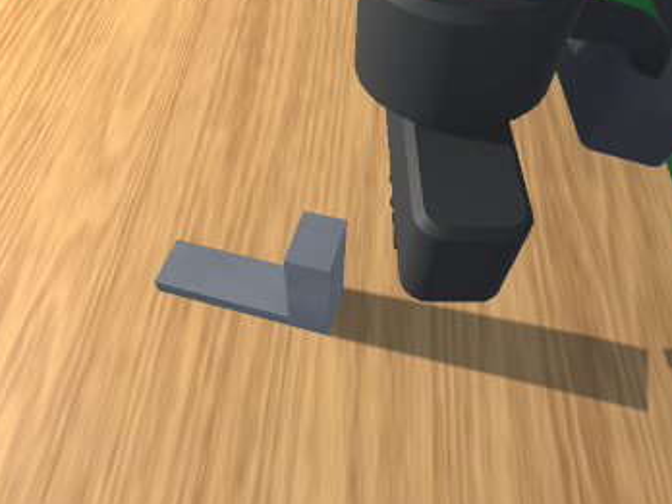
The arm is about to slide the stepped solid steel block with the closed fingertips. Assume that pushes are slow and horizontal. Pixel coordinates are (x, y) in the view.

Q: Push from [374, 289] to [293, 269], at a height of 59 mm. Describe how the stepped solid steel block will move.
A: It slides, and turns clockwise by about 15° (seen from above).
